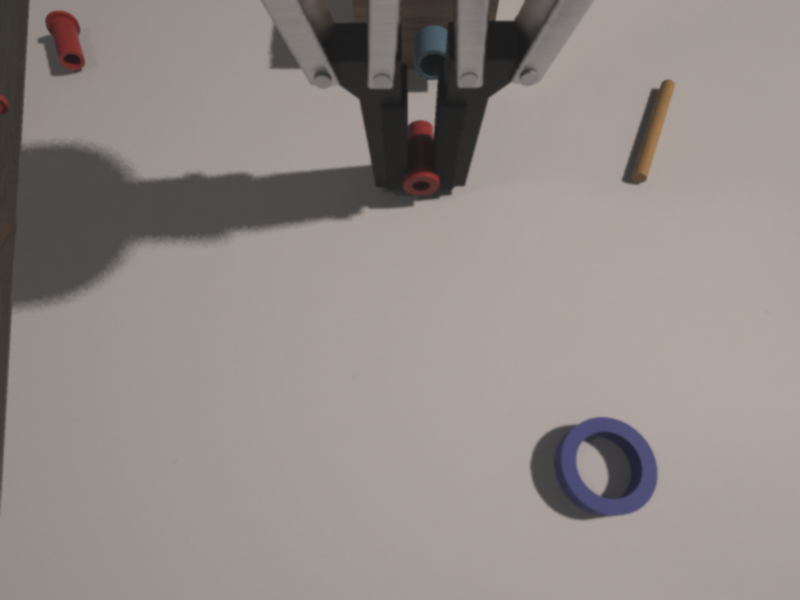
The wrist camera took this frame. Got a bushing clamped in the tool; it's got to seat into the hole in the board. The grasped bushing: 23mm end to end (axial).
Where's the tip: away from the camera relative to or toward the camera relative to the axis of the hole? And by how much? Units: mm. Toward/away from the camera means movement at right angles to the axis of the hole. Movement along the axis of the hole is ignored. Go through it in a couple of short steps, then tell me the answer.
Tip at [420, 128], hole at [433, 65]
Gap along the axis ≈ 31.0 mm
Pushed straight in, it lands at [418, 64]
Its miss has a component of 2.4 px toward the camera
Scale that way ≈ 2.16 px/mm
Offset = 2.4 / 2.16 = 1.1 mm
So: Toward, 1.1 mm
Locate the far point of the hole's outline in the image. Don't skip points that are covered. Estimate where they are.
[433, 76]
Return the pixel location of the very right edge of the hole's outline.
[447, 65]
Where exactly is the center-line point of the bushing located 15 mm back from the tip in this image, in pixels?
[420, 165]
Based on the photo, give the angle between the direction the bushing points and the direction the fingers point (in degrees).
90°
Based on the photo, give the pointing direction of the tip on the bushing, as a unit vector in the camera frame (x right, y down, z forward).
[0.00, -0.94, 0.33]
